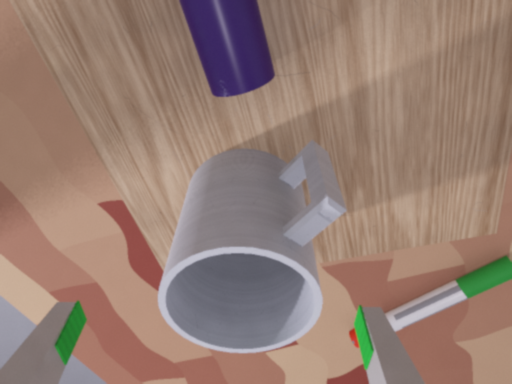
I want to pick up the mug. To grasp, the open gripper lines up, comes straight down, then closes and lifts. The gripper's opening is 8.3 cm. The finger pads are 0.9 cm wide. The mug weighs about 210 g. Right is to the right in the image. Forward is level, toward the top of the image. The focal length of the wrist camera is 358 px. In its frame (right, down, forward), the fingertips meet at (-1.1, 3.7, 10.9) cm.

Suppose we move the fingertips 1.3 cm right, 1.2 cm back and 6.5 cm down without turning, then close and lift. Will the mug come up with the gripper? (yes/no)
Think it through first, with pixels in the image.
Open fingertips: (173, 210) and (348, 213)
Their height above the table: 6.3 cm
Way in: clear.
The fingers overlap it by 2.4 cm from their tips.
Width at the pads: 2.4 cm
Once gripped, the pads press on it head-on.
Weight: about 210 g
Center of mass: (250, 230), 3.3 cm horizontally from the middle of where it's gripped
The pads can hold that.
Answer: yes
